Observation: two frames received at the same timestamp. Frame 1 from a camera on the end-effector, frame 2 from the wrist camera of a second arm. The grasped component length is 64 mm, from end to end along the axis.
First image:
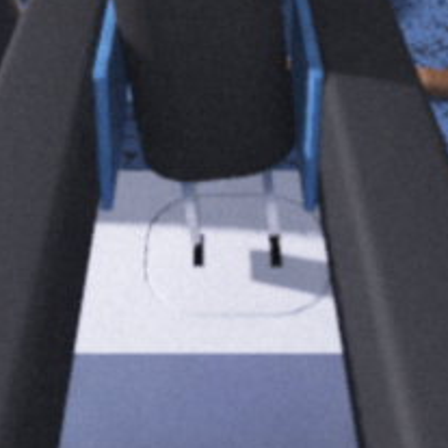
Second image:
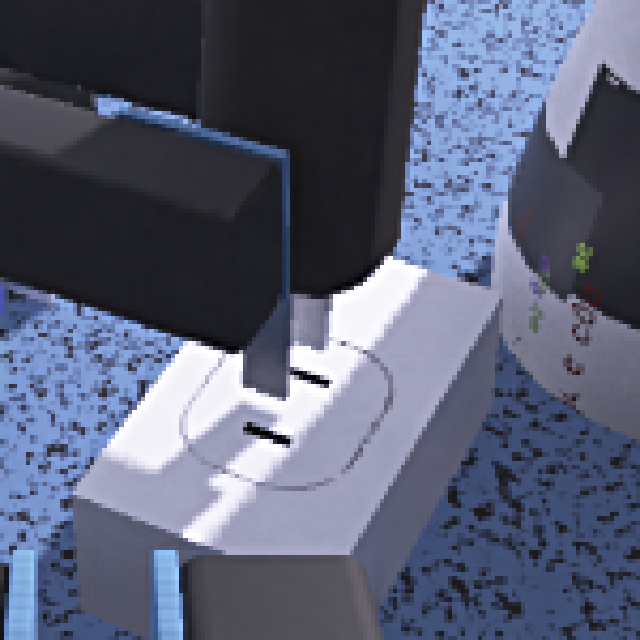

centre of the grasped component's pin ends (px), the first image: (235, 225)
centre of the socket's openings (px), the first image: (237, 250)
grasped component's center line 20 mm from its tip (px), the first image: (219, 125)
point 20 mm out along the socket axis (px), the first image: (238, 152)
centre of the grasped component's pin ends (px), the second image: (285, 368)
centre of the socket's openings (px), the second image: (287, 405)
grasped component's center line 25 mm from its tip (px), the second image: (298, 208)
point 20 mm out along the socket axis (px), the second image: (290, 291)
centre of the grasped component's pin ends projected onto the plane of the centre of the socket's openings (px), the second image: (284, 401)
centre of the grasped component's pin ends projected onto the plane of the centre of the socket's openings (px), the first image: (234, 253)
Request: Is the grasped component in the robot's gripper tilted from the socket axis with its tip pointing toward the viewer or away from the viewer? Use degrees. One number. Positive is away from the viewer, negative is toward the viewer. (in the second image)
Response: -7.1
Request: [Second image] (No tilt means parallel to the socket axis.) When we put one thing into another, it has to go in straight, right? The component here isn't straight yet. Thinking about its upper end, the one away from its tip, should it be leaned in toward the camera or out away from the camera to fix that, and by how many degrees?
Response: In toward the camera, 7.1 degrees.
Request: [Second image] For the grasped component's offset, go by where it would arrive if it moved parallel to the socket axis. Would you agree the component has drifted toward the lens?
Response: No
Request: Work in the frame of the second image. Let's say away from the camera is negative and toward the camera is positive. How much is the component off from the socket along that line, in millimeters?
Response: -1 mm
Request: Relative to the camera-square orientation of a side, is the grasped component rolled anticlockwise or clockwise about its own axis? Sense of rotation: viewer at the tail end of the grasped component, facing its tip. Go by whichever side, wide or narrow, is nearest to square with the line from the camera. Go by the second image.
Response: clockwise
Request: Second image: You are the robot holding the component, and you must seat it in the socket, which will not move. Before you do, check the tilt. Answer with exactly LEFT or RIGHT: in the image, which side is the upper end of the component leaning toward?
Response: RIGHT
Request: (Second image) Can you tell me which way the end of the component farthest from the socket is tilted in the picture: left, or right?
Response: Right
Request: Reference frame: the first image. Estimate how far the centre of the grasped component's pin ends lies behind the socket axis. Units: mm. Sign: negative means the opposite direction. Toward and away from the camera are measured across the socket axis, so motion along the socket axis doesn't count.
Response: -1
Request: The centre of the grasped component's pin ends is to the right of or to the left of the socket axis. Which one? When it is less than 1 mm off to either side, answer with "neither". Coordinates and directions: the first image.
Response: neither
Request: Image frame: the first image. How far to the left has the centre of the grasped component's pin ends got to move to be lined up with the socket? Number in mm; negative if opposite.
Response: 0
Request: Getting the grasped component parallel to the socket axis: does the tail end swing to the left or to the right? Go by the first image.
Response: right
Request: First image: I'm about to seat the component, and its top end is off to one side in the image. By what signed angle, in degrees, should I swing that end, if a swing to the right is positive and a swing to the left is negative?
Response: 7.6°
